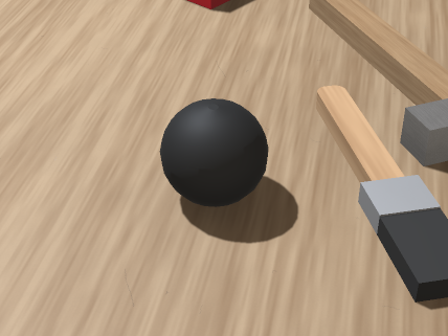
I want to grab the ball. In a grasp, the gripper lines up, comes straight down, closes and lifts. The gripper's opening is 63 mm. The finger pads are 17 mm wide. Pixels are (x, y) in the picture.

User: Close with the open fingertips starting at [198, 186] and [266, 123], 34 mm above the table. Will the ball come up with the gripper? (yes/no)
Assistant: yes
